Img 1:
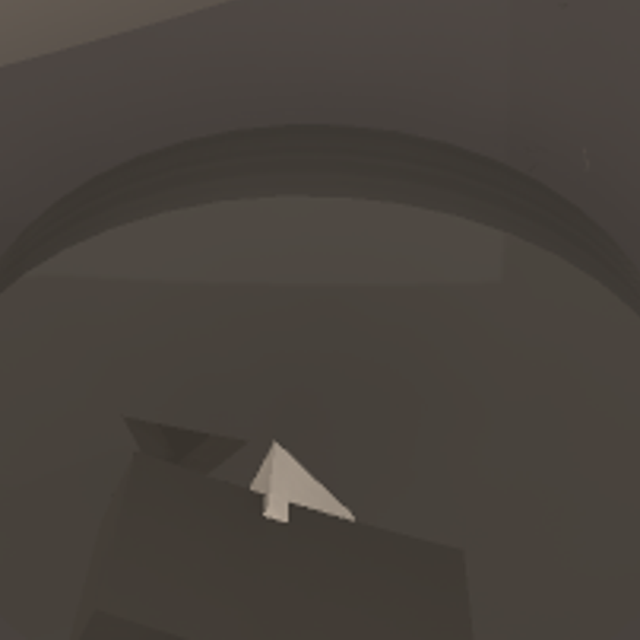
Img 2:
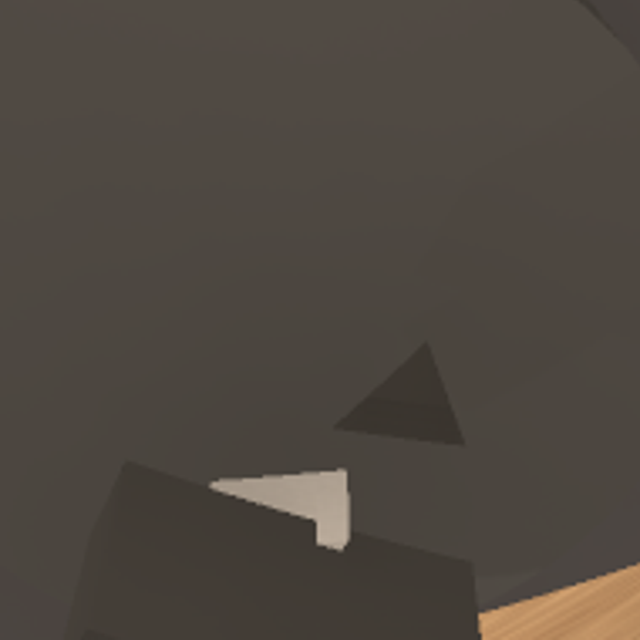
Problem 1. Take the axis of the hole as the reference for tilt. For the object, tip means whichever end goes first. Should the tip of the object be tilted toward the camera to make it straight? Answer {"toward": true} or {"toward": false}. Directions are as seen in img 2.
{"toward": false}
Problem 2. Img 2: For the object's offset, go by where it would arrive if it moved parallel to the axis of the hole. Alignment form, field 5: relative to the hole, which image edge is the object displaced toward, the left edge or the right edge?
Left edge
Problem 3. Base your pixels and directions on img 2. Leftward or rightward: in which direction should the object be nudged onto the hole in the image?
Rightward
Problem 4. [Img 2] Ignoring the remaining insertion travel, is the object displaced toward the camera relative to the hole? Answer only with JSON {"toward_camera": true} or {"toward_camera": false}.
{"toward_camera": false}
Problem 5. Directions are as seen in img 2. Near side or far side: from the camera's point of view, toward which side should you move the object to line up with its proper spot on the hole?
Near side
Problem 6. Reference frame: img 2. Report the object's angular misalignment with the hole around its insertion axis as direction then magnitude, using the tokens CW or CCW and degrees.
CW 41
